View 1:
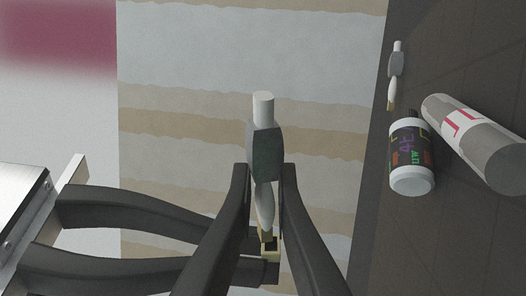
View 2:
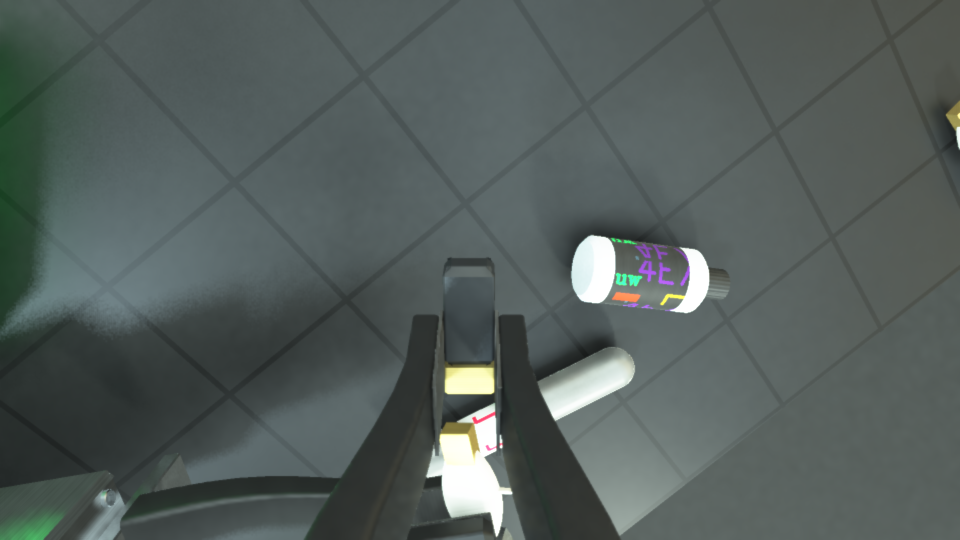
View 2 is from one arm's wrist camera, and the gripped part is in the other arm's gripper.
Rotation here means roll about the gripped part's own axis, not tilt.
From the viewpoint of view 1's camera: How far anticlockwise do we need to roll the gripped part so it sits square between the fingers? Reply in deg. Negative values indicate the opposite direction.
-16
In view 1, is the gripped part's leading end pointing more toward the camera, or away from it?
Away
